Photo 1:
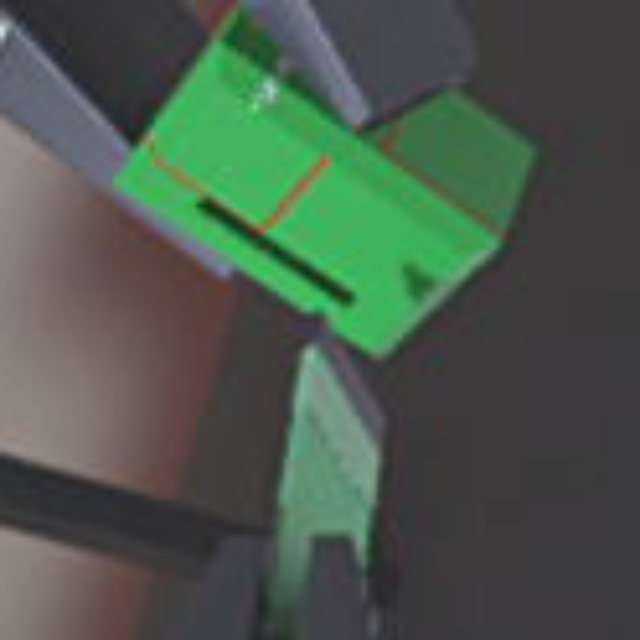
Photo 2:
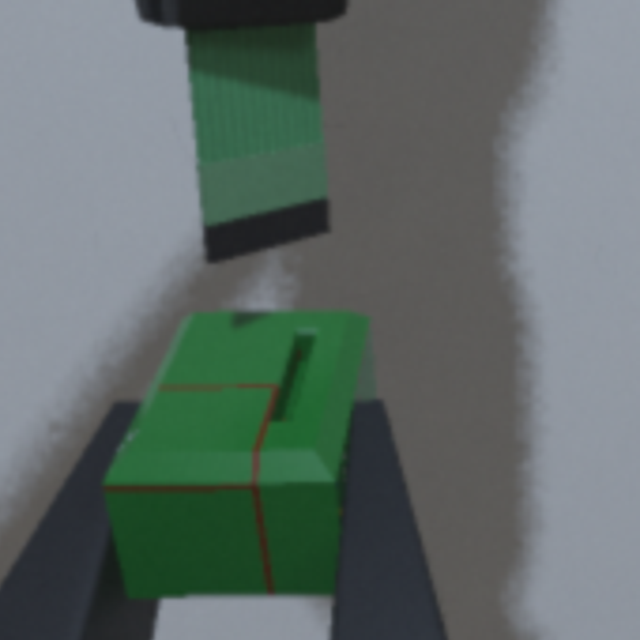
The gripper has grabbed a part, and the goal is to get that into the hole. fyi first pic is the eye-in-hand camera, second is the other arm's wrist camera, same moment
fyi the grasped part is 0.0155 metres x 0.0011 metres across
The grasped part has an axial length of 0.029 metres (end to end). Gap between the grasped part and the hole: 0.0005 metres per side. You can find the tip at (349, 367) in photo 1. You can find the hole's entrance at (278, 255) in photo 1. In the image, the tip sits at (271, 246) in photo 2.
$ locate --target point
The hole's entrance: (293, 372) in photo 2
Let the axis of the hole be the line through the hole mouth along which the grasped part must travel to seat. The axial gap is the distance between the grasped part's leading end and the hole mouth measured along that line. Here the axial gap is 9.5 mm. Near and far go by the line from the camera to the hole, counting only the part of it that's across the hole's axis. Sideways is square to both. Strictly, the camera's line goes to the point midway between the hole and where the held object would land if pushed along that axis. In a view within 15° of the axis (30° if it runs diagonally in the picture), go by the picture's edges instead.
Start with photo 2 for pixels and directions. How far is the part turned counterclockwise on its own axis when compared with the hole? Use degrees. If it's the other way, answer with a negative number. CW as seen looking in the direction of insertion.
-40
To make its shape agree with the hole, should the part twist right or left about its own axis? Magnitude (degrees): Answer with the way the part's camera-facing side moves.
right, 40 degrees
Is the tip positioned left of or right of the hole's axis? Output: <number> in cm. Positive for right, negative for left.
-0.07
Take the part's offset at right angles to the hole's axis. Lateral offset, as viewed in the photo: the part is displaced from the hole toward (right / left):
Left
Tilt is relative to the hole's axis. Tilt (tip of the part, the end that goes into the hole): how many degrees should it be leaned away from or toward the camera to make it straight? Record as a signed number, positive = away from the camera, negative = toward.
12°
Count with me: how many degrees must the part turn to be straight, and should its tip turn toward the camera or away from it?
12 degrees, away from the camera.
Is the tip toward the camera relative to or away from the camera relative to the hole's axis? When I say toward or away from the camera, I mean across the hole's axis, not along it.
away
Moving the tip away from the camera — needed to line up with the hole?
no
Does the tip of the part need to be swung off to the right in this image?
Yes.
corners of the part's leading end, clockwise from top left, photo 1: (310, 311), (322, 309), (384, 419), (372, 420)
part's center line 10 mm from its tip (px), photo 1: (334, 461)
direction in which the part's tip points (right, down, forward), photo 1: [-0.02, -0.76, 0.65]
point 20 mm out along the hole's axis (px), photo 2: (271, 192)
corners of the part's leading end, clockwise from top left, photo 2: (205, 262), (324, 230), (330, 232), (212, 264)
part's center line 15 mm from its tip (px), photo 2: (259, 103)
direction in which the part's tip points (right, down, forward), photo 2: [0.01, 0.95, 0.30]
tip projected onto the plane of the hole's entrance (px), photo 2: (280, 324)
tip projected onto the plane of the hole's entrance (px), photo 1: (380, 295)
